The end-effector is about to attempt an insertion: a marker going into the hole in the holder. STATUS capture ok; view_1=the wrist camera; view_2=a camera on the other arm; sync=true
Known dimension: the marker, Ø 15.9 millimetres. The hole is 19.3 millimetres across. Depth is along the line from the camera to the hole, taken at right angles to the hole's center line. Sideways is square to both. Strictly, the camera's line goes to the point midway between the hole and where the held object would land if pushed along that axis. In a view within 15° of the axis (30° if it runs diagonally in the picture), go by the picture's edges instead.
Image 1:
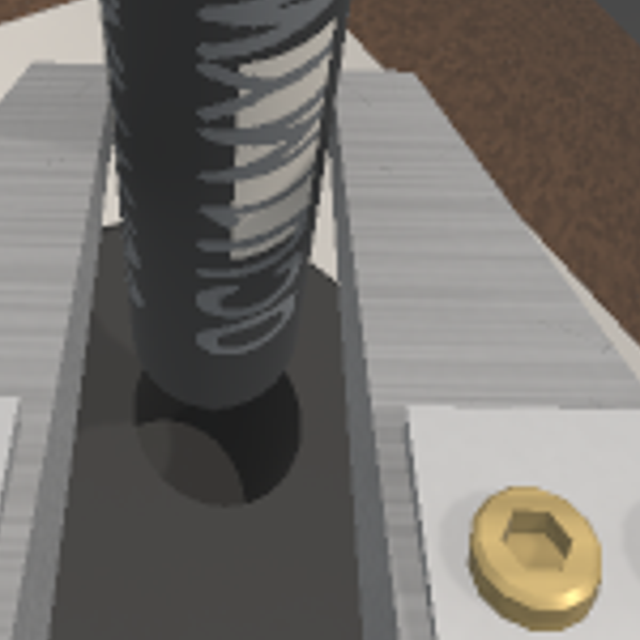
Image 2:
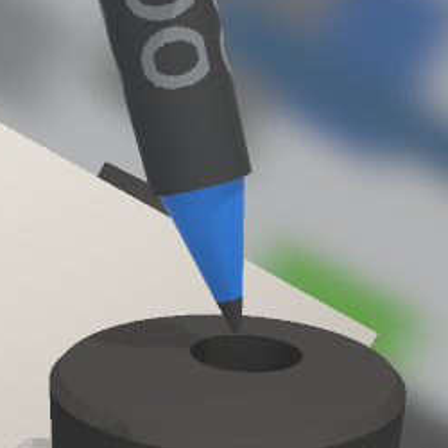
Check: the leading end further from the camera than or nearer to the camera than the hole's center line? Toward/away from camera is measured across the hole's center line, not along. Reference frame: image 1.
nearer

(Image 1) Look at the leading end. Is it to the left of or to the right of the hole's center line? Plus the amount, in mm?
1 mm left

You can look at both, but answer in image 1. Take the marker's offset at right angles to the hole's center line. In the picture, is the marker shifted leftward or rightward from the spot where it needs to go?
It's shifted leftward.

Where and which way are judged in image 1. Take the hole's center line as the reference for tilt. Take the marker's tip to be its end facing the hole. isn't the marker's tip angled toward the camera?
no

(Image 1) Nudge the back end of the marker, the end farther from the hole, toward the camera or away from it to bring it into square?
Away from it

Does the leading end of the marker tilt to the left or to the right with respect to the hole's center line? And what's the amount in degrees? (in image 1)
8° right
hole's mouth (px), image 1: (218, 412)
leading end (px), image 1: (213, 402)
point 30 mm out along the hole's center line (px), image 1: (295, 274)
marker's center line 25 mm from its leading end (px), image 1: (215, 318)
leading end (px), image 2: (237, 330)
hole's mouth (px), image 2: (246, 351)
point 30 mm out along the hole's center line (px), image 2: (255, 171)
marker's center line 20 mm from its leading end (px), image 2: (209, 215)
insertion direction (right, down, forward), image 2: [-0.04, 0.97, 0.25]
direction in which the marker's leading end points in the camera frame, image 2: [0.22, 0.92, 0.32]
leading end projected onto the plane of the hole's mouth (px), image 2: (236, 352)
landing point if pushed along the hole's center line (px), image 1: (204, 418)

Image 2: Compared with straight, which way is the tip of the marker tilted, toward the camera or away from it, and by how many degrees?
Away from the camera, 5°

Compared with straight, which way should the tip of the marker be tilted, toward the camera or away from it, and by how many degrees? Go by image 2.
Toward the camera, 5°
